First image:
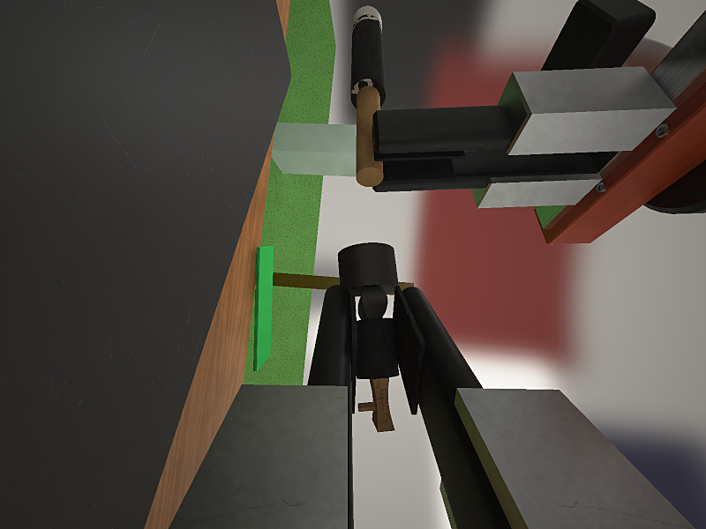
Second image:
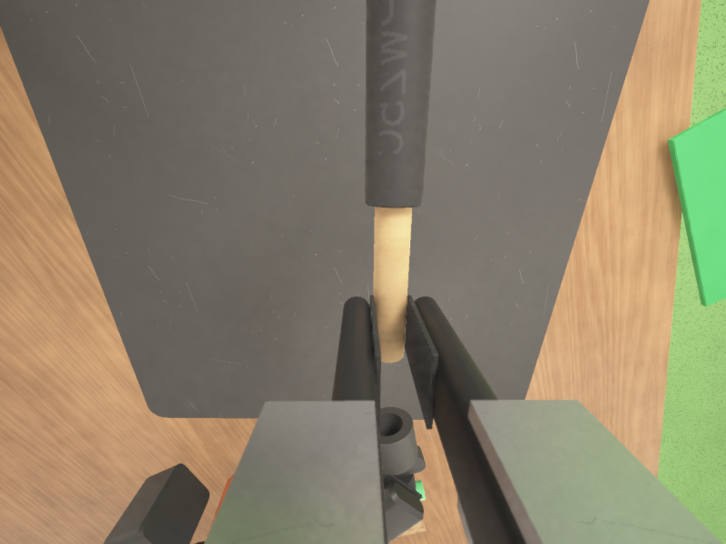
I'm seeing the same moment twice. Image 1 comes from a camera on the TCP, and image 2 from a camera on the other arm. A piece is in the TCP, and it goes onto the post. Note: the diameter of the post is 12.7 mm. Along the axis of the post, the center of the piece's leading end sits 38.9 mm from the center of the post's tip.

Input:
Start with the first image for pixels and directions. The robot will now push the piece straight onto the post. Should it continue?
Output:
No. Tilt the piece's back end 5 degrees left and 11 degrees to the near side, pivoting on its leading end. Move the piece 2.0 mm right and 1.2 mm to the near side. Then guide it straight on.
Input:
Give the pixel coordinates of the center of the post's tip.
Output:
(369, 177)
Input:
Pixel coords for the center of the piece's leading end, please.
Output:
(365, 252)
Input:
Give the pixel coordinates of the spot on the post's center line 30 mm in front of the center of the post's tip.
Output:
(370, 232)
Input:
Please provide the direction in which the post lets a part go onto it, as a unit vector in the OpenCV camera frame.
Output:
[0.01, -0.89, 0.45]
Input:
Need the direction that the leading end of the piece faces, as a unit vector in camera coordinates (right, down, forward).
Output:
[-0.08, -0.96, 0.28]
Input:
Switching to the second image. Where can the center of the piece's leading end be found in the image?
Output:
(387, 424)
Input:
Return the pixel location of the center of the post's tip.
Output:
(388, 353)
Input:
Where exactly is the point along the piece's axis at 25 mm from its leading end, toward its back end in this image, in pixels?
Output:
(396, 468)
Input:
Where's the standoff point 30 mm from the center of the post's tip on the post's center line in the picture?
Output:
(385, 412)
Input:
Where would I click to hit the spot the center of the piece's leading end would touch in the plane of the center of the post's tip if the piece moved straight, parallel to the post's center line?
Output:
(390, 350)
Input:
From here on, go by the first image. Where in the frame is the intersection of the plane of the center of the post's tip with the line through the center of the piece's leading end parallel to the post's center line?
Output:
(365, 179)
